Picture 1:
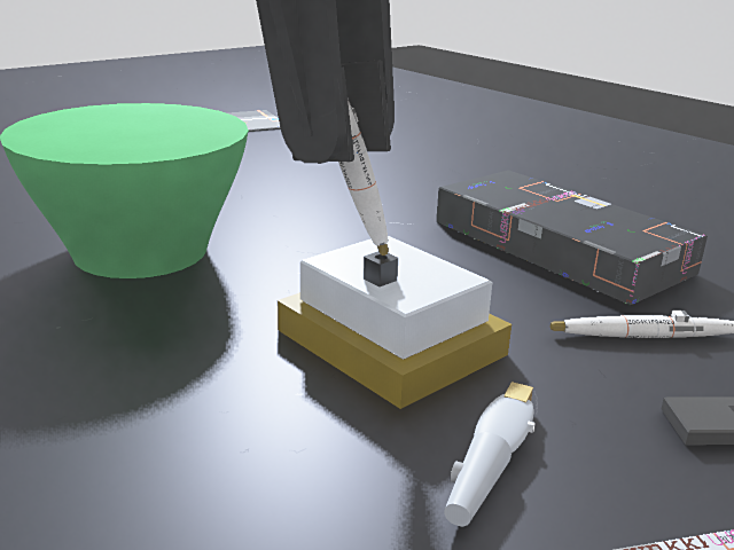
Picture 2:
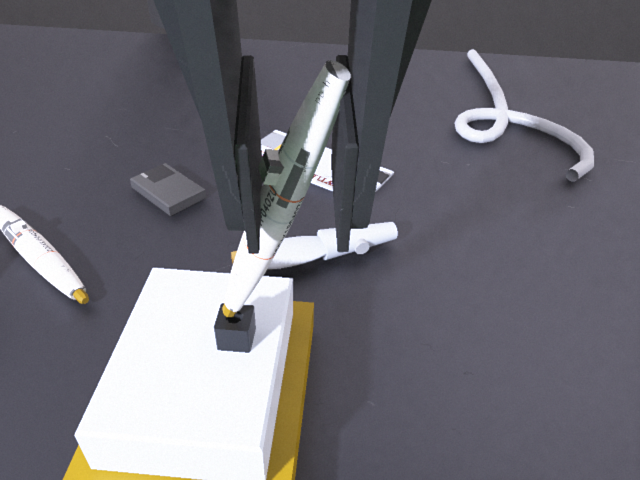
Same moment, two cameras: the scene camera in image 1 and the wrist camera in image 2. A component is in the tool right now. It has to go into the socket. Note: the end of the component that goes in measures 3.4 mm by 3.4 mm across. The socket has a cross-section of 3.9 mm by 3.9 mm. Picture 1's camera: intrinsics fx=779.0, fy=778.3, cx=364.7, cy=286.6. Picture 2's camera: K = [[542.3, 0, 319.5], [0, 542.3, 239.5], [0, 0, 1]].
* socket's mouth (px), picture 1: (381, 257)
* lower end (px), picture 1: (384, 253)
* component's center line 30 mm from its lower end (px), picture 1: (359, 176)
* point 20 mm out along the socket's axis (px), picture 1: (383, 200)
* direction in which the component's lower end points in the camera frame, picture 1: [0.28, 0.77, 0.57]
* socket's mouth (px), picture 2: (234, 316)
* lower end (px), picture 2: (228, 312)
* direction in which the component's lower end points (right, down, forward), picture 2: [-0.36, 0.64, 0.67]
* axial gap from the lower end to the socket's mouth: 1.0 mm
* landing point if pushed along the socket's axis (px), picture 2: (228, 315)
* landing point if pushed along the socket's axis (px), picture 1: (384, 256)

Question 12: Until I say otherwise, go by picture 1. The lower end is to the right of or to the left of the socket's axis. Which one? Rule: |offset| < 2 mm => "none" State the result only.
none

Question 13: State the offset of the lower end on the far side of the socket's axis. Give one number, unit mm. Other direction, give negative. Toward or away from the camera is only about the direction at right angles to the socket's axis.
0.9

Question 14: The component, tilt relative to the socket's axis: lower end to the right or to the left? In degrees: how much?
right, 17.5°

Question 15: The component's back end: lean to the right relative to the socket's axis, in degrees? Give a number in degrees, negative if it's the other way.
-17.5

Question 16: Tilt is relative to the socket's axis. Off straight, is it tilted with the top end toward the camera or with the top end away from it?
Top toward

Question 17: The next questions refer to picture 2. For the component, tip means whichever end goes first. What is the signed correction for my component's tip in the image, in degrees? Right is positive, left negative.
18.2°
